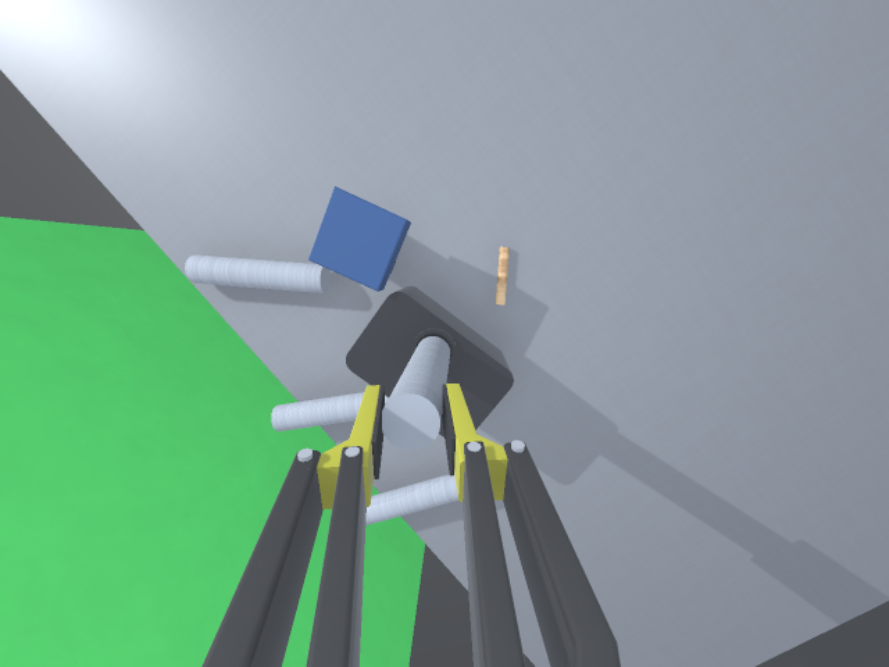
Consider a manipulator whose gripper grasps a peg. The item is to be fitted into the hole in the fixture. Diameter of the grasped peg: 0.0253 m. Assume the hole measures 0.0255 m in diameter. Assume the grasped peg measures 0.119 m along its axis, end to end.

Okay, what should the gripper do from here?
It's lined up and straight, so guide it straight in.
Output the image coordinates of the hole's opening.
[433, 351]
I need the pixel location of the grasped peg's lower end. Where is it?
[433, 353]
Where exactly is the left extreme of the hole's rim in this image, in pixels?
[417, 350]
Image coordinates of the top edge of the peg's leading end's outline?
[433, 336]
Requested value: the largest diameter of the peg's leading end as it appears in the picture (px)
34
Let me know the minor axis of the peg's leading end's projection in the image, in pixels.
33
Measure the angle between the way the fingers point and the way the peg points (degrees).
13.6
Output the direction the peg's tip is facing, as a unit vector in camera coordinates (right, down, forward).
[0.05, -0.19, 0.98]
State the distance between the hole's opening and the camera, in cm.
27.2 cm
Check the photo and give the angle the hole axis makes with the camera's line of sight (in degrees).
15.0
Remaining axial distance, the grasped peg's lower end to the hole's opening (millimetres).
Hard to tell from nearly end-on: roughly 2 to 30 mm. A look from the side would help.
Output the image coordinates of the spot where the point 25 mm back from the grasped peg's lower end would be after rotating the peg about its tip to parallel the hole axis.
[430, 362]
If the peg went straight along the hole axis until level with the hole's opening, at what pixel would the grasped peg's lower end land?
[433, 351]
